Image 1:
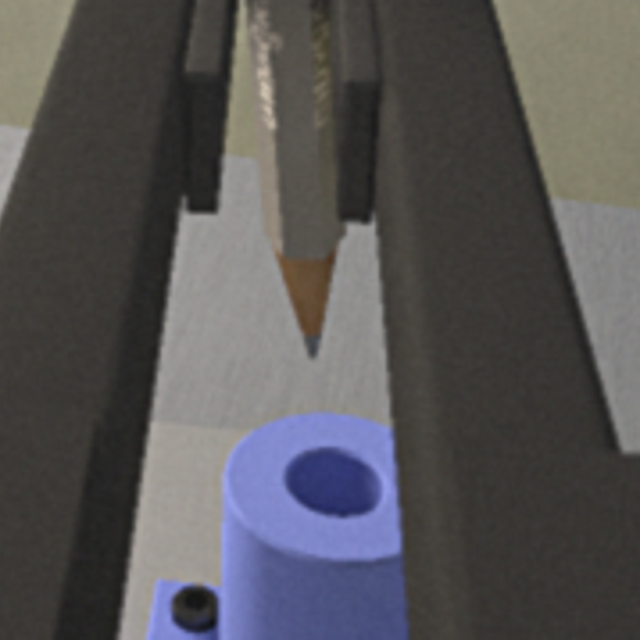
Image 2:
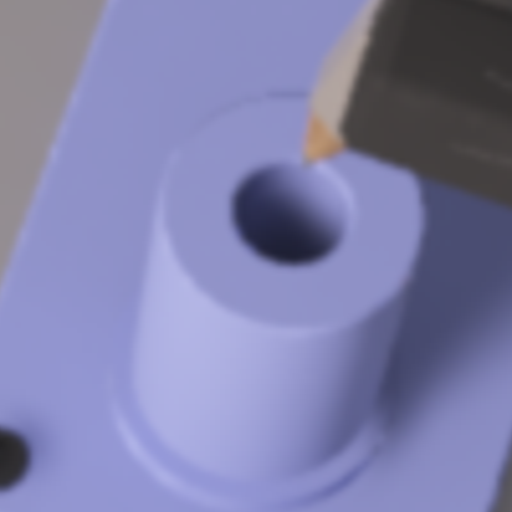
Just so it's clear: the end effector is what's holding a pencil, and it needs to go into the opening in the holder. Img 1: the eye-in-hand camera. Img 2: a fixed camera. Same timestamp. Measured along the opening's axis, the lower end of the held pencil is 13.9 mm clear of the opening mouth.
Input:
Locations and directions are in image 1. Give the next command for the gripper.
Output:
Tilt the pencil's back end 5 degrees right and 11 degrees away from the camera, pivoting on its leading end. Shift the pencil 2.8 mm right. Then push it straight in.
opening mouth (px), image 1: x=335, y=481
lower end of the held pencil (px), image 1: x=313, y=357
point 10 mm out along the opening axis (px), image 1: x=339, y=392
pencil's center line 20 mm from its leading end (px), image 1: x=302, y=191
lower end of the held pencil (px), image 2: x=305, y=163
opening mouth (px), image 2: x=292, y=211
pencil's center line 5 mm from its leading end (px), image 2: x=322, y=142
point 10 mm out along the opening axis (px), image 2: x=305, y=155
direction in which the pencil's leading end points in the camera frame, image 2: [-0.15, 0.22, 0.96]
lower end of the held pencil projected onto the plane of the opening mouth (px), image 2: x=287, y=240
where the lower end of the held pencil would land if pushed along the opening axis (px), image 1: x=308, y=481
